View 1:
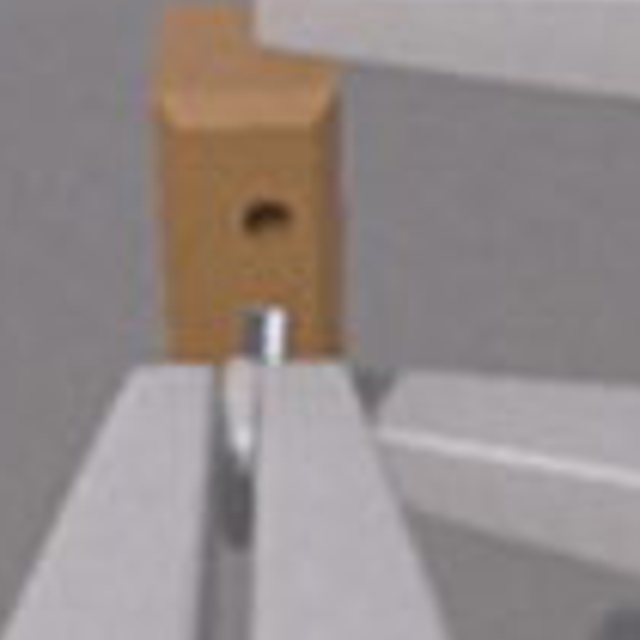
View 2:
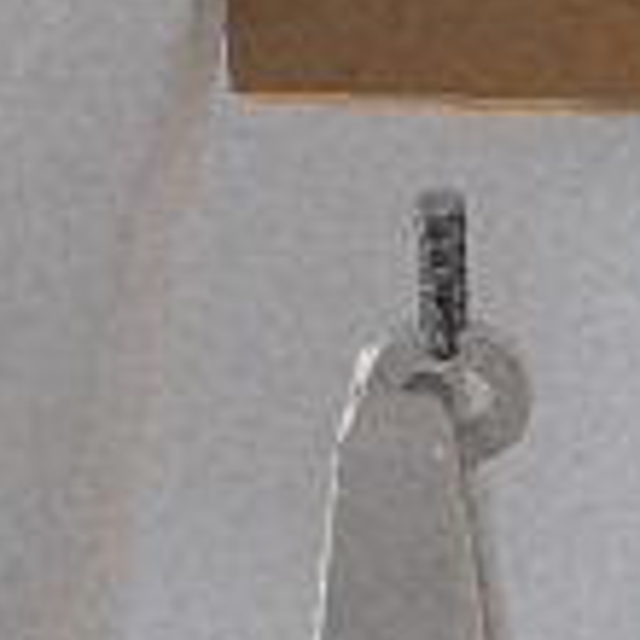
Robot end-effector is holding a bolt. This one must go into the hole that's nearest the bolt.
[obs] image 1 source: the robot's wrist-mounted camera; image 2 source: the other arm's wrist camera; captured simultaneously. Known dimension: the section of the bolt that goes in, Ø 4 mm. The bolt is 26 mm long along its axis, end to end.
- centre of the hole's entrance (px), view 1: (268, 222)
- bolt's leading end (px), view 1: (267, 326)
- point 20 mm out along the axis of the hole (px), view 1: (262, 342)
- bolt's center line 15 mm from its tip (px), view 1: (251, 425)
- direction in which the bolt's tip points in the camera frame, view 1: [0.05, -0.50, 0.87]
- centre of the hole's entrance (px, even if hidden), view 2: (385, 84)
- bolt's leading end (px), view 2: (440, 200)
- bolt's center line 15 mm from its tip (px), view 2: (446, 352)
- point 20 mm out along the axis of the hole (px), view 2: (393, 301)
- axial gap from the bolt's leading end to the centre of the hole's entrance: 10.3 mm
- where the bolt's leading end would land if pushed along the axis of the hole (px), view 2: (437, 85)
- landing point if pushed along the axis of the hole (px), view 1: (270, 265)

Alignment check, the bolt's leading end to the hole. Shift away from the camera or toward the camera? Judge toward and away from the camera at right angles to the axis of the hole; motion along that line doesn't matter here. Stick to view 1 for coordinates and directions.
toward
